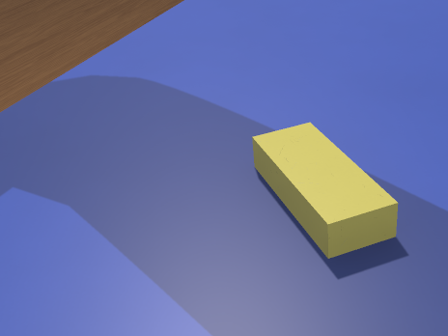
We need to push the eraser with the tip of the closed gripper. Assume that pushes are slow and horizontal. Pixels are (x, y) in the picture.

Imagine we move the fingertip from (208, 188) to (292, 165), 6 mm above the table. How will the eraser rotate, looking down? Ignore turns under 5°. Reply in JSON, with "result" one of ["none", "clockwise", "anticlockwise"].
{"result": "clockwise"}

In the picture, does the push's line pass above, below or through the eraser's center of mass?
Above it

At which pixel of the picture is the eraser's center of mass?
(318, 182)

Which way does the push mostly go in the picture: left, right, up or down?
right
